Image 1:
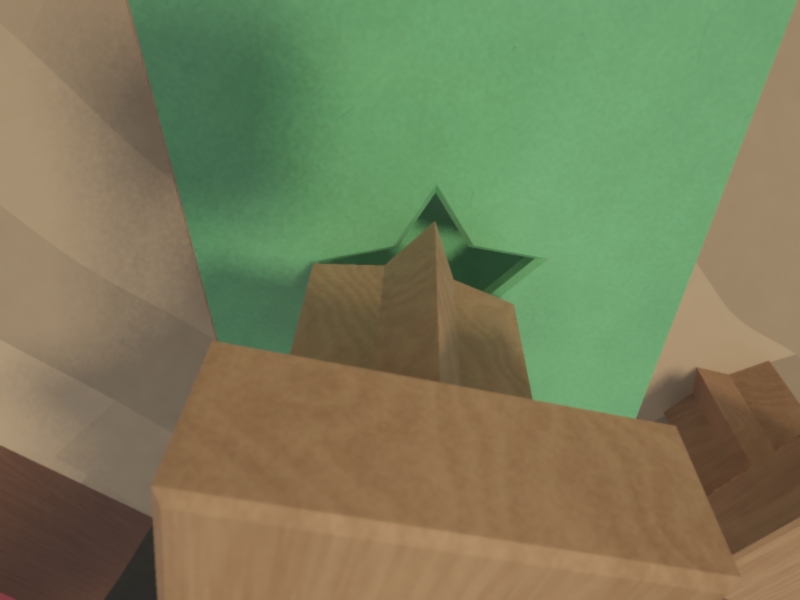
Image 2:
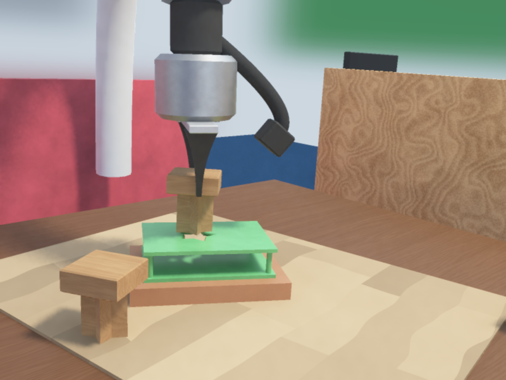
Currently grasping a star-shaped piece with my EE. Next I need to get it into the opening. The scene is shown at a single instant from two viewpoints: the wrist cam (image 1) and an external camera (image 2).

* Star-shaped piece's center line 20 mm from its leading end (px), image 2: [193, 209]
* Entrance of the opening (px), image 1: [431, 289]
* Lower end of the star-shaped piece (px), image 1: [407, 309]
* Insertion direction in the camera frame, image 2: [-0.05, 0.97, 0.24]
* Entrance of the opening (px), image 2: [195, 234]
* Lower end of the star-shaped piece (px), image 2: [193, 230]
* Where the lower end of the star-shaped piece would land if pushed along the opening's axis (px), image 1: [407, 299]
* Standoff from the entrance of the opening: 2.8 mm
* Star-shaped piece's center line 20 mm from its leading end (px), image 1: [405, 398]

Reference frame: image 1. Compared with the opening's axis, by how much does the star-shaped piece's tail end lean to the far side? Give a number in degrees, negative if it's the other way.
-1
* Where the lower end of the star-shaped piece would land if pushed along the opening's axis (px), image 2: [193, 233]

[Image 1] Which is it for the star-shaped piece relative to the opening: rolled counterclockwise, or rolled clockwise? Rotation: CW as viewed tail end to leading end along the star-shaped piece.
Clockwise
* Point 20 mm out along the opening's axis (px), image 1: [439, 374]

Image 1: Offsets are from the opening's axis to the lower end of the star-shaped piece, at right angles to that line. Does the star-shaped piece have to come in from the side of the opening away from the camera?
Yes

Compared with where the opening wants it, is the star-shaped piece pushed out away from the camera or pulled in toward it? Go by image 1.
Pushed out
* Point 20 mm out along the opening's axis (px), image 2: [196, 213]
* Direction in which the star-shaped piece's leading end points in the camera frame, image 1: [0.03, -0.61, 0.79]
